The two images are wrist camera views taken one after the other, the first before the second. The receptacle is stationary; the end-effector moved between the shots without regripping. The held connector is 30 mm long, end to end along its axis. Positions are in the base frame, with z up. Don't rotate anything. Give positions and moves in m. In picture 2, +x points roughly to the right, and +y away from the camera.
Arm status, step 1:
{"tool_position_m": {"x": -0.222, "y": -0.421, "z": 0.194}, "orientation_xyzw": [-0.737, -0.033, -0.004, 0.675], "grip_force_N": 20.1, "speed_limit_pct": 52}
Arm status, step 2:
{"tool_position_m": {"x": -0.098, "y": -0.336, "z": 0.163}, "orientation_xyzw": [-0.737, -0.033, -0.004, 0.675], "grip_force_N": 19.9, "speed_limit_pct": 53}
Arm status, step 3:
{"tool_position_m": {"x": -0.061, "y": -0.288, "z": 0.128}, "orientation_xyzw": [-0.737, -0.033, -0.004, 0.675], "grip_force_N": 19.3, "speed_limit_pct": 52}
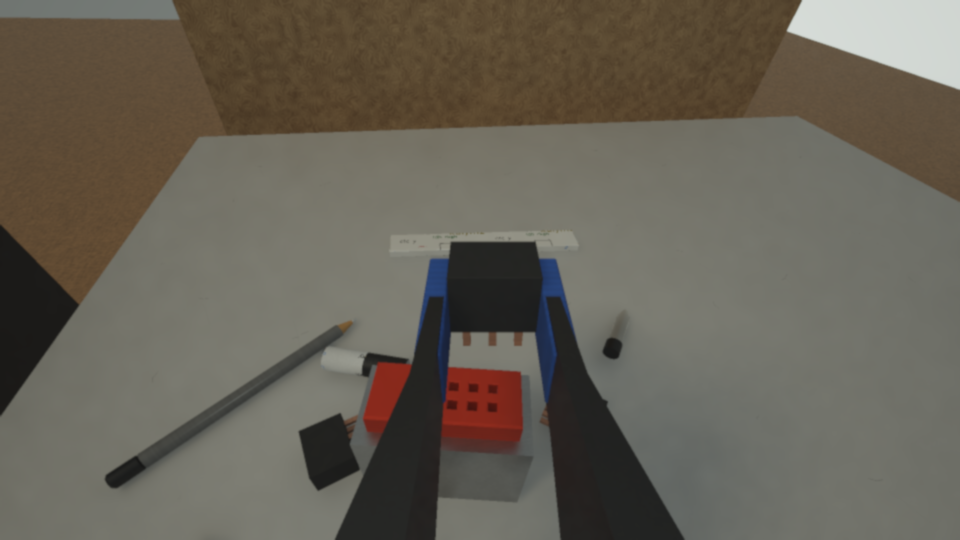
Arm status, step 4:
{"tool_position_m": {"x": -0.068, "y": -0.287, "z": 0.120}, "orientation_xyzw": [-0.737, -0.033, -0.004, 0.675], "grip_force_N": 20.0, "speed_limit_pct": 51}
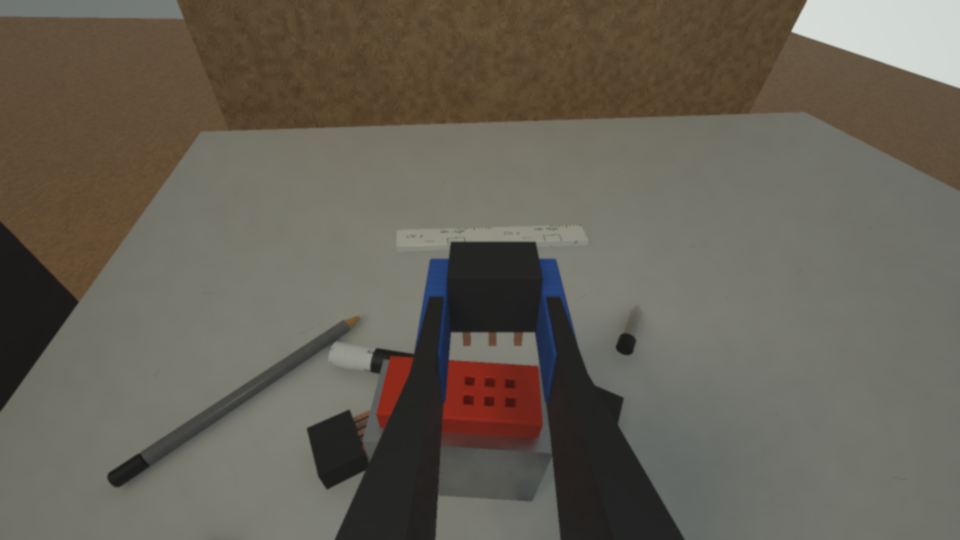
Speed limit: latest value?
51%

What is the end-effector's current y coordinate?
-0.287 m

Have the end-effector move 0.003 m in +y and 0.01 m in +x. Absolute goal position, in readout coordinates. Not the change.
{"x": -0.058, "y": -0.284, "z": 0.120}

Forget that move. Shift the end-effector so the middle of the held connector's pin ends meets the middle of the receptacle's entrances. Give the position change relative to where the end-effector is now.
{"x": 0.002, "y": 0.000, "z": -0.036}

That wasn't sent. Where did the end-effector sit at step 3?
{"x": -0.061, "y": -0.288, "z": 0.128}
